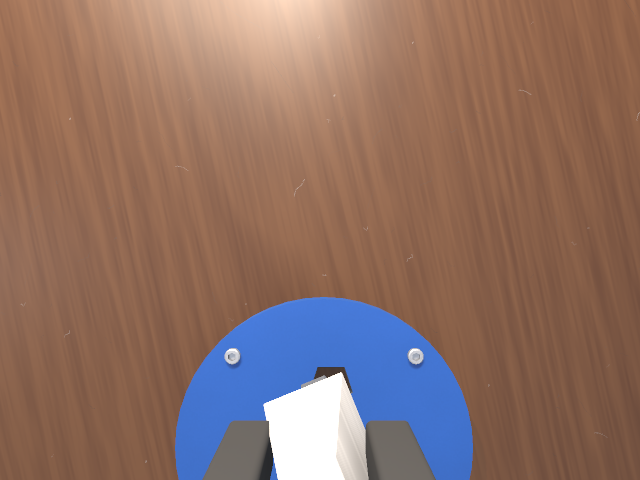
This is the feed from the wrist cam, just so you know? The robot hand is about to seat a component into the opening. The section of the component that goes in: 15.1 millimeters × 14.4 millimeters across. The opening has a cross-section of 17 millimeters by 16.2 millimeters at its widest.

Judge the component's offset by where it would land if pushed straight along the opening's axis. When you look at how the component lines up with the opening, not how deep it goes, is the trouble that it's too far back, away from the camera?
No
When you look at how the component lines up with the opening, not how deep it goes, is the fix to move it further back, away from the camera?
Yes
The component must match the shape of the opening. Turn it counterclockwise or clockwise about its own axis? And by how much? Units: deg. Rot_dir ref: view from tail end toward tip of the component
22 degrees clockwise
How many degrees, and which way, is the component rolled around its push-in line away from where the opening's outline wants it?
22° counterclockwise.
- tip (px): (319, 394)
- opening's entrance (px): (331, 385)
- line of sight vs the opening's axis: 23 degrees
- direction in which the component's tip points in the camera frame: [0.00, 0.00, 1.00]
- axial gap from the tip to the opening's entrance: 10 mm
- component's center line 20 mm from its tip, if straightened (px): (319, 424)
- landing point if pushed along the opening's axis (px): (319, 383)
